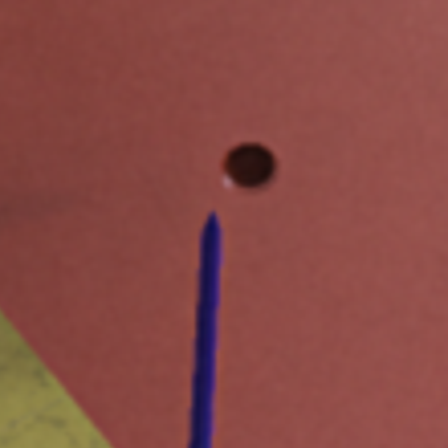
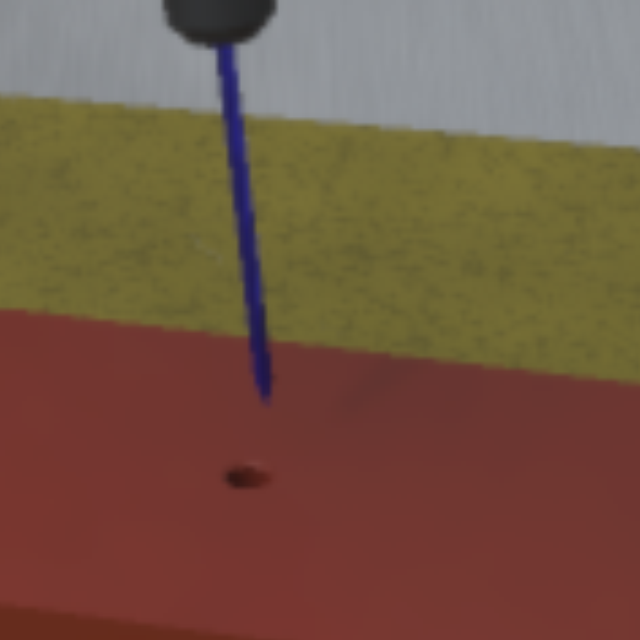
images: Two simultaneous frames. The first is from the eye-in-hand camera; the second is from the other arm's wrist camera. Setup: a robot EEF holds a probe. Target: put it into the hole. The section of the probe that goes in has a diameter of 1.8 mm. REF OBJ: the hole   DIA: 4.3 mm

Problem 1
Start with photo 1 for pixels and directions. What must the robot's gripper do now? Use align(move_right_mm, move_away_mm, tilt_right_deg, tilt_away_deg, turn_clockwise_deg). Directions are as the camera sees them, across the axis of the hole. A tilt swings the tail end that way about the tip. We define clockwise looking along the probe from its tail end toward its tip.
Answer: align(3.3, -0.4, 4, -11, 0)

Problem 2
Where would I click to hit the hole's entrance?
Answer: (249, 168)

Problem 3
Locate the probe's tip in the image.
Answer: (212, 210)

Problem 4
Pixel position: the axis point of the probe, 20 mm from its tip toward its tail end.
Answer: (203, 385)

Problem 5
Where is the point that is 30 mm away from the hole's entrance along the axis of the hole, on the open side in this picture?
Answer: (264, 369)

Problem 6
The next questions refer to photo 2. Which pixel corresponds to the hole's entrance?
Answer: (247, 475)

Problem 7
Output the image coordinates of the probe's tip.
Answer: (266, 406)

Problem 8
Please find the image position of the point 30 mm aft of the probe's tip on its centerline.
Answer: (230, 92)

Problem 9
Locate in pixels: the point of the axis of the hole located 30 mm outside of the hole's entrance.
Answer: (240, 186)

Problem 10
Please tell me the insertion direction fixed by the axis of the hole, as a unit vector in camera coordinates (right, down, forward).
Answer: [0.01, 0.76, 0.66]

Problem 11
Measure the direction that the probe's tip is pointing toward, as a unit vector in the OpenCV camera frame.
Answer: [0.10, 0.86, 0.50]

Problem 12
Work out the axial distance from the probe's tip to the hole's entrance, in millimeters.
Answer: 5.9 mm

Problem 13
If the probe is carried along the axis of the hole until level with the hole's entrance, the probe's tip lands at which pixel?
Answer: (267, 460)

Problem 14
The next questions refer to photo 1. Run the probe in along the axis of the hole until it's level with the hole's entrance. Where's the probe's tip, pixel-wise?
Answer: (211, 175)

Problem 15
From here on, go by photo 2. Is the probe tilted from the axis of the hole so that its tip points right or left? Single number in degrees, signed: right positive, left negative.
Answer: 5

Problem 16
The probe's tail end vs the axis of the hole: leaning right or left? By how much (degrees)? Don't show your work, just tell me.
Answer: Left, 5°
